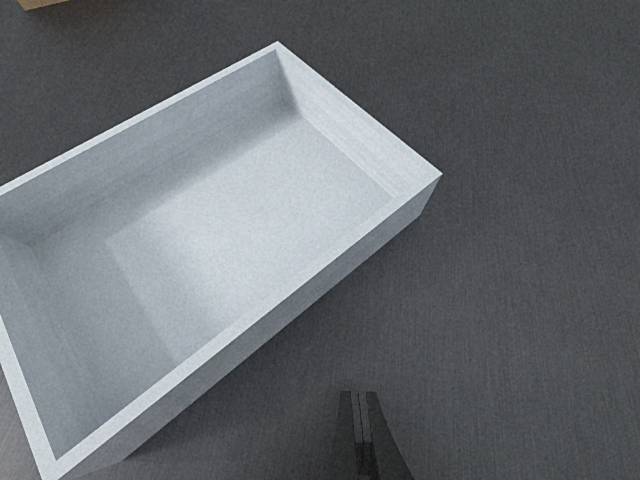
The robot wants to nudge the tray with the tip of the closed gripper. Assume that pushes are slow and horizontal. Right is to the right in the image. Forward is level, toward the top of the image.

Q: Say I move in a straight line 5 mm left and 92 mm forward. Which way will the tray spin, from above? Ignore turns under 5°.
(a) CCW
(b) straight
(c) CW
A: a

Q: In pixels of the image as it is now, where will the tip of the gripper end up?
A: (335, 175)

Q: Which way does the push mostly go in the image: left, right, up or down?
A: up

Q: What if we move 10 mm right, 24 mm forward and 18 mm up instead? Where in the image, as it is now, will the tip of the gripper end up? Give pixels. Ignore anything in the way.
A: (391, 322)

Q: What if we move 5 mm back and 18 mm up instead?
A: (363, 429)

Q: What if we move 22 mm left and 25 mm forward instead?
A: (293, 327)

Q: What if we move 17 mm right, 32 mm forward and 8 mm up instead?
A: (401, 302)

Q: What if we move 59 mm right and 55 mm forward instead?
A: (497, 249)

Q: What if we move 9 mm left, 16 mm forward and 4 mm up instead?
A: (330, 353)
